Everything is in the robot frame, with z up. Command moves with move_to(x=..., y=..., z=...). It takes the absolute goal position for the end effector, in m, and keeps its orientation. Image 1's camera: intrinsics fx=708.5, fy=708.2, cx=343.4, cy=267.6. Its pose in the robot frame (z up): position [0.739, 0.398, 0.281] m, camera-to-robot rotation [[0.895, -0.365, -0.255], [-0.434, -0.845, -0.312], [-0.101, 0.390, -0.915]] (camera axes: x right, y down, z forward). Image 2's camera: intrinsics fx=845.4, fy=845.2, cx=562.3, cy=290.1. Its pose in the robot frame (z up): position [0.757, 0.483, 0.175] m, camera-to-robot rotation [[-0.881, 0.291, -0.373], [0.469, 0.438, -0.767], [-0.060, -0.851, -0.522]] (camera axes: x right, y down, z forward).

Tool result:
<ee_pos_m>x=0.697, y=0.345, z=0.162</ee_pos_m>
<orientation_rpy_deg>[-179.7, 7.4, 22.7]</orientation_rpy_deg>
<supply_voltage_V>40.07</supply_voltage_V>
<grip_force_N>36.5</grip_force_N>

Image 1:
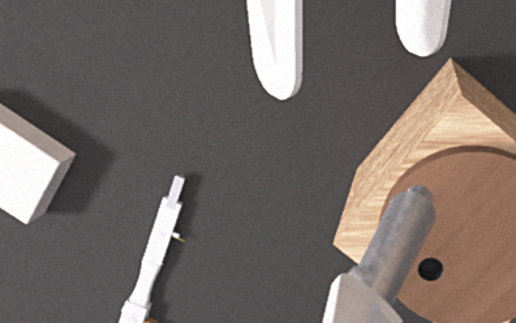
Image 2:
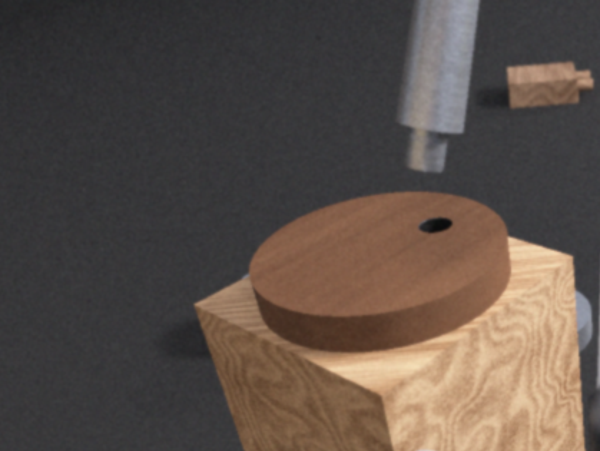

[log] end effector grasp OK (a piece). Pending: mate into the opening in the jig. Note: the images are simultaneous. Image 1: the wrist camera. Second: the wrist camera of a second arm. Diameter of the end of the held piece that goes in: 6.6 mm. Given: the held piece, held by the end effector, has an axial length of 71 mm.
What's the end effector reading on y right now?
0.345

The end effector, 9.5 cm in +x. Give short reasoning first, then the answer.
Now at x=0.697, y=0.345, z=0.162
Move by x=0.095, y=0.000, z=0.000
x: 0.697 + 0.095 = 0.792
y: 0.345 + 0.000 = 0.345
z: 0.162 + 0.000 = 0.162
So: move_to(x=0.792, y=0.345, z=0.162)
